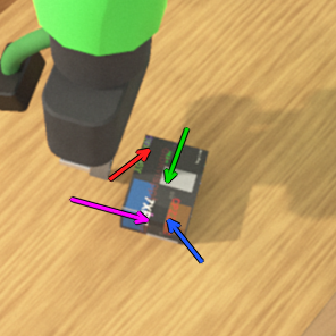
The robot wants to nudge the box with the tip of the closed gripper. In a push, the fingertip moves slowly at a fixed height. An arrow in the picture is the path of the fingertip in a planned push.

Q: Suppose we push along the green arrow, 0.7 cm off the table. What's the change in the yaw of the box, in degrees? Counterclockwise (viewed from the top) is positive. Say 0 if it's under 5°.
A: 0
